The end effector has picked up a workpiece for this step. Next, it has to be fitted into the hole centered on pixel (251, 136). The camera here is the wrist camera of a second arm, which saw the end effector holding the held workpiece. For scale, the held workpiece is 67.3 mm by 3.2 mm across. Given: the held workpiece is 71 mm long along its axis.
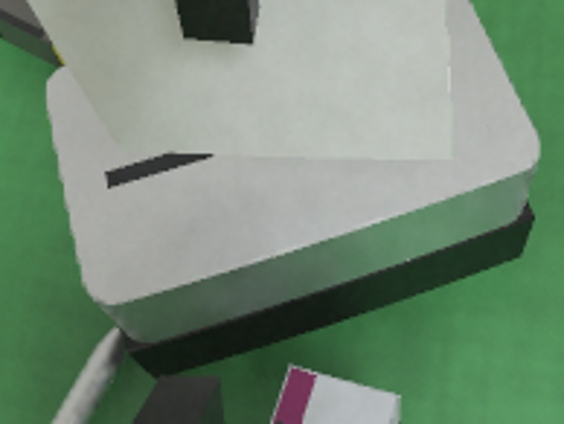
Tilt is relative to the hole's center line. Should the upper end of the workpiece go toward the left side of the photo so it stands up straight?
No

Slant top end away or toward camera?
toward

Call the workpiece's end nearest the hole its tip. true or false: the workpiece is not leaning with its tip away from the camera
true

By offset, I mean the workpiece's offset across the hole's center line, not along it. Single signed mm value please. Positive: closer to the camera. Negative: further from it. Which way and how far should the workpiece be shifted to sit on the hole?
-15.6

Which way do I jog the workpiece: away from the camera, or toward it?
away

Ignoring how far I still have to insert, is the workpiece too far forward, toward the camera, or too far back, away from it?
It's too far forward.

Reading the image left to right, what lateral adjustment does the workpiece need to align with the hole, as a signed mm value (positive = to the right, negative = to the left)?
-5.5 mm

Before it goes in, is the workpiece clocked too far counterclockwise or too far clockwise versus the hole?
clockwise

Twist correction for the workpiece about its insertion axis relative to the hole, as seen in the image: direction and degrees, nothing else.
counterclockwise 23°
